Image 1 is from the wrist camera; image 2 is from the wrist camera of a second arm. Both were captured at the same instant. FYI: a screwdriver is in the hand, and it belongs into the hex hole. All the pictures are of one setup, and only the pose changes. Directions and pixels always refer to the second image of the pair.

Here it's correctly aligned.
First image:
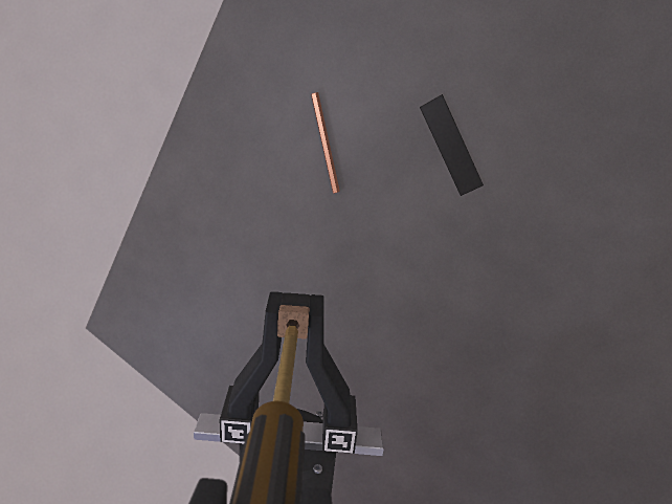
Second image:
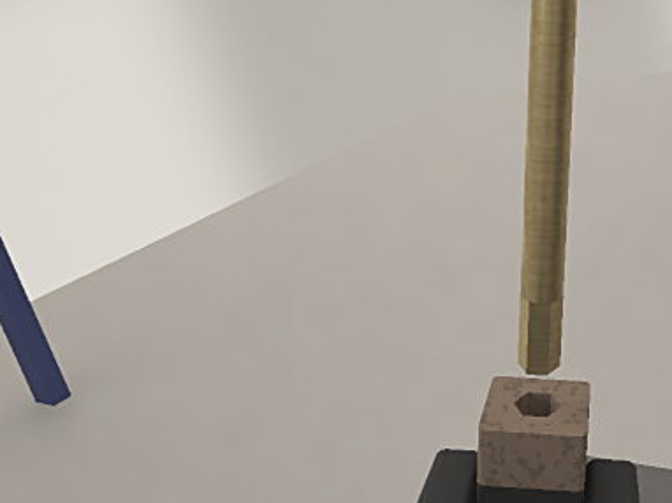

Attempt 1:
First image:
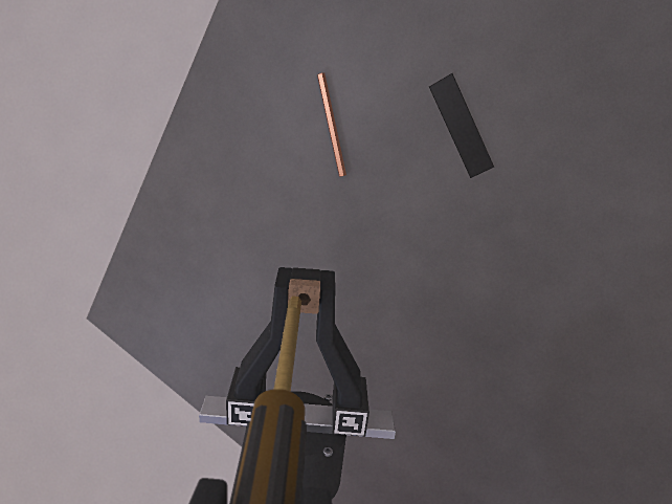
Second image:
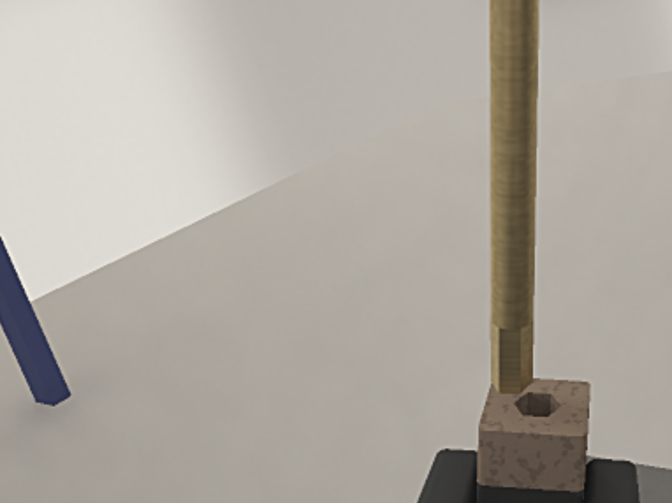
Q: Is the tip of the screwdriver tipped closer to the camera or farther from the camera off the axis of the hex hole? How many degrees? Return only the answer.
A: farther, 8 degrees
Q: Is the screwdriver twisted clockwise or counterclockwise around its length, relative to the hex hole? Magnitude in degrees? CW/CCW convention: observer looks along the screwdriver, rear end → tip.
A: counterclockwise, 1 degree
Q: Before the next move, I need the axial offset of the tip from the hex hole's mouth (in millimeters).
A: 3 mm

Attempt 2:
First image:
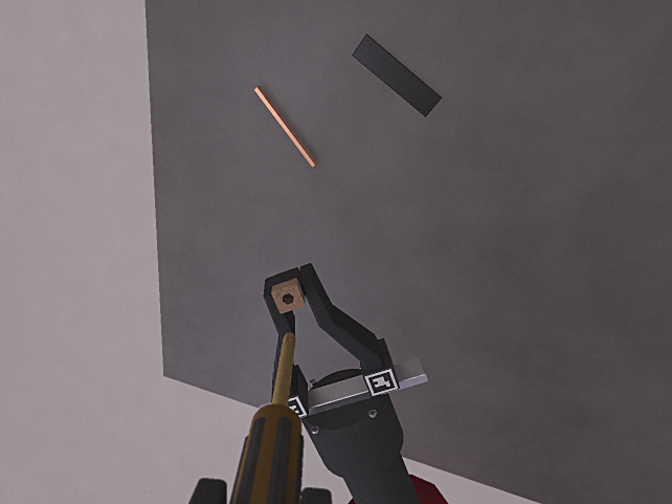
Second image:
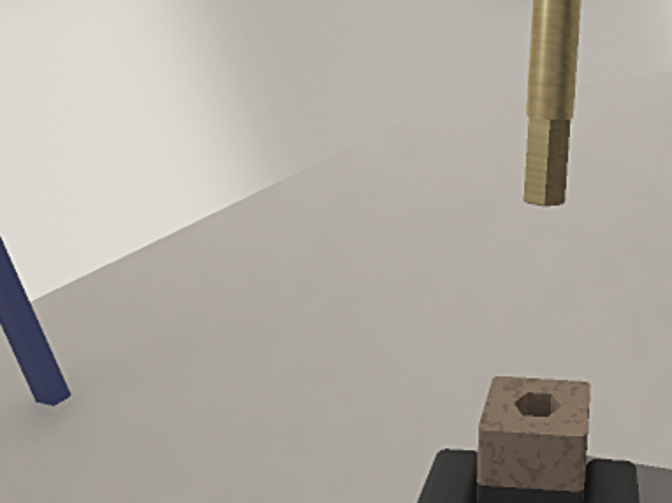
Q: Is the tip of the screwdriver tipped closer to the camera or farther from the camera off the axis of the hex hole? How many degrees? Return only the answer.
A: closer, 4 degrees
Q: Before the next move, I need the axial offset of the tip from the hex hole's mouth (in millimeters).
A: 29 mm

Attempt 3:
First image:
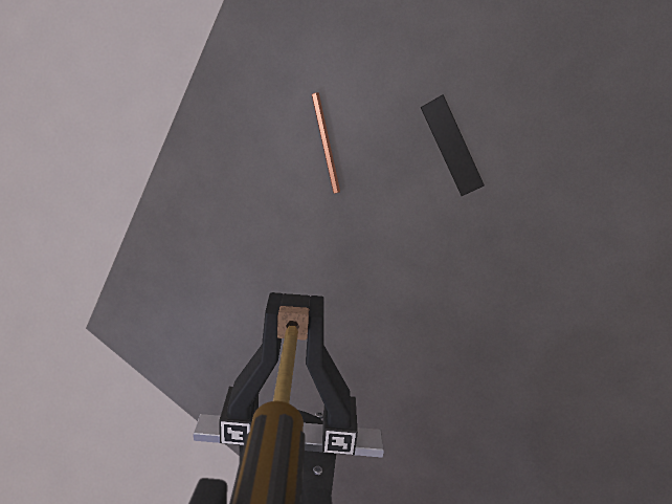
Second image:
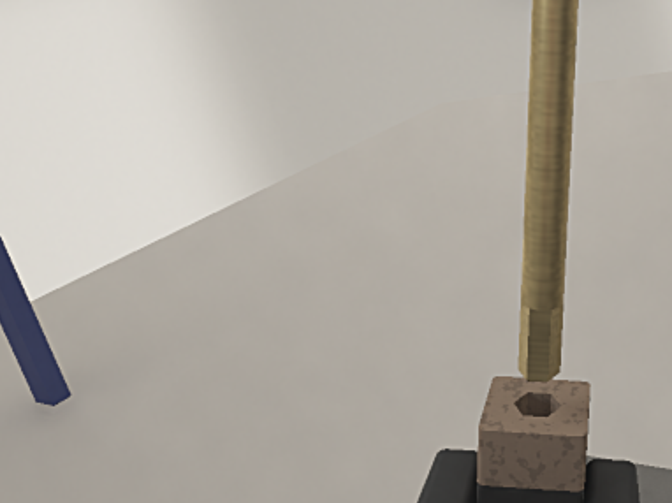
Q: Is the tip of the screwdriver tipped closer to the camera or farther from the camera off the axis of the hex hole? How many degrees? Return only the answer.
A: 0 degrees
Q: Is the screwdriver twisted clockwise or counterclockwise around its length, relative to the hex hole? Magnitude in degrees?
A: 0 degrees
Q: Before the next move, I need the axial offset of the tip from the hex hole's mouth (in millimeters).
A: 4 mm

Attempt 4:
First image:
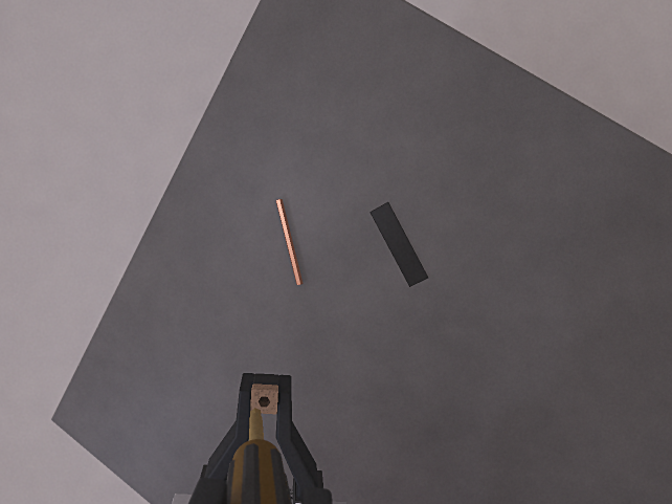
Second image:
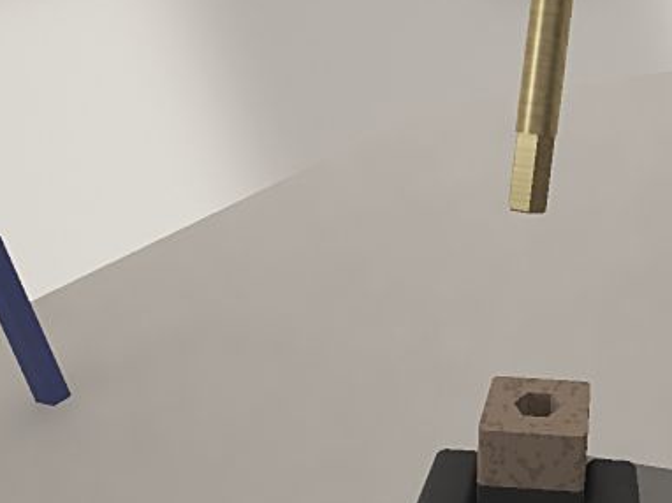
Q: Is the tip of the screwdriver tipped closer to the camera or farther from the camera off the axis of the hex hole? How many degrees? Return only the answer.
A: closer, 11 degrees
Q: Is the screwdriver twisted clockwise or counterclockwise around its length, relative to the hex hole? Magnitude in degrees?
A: clockwise, 20 degrees
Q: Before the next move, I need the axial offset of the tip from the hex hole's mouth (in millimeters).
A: 24 mm
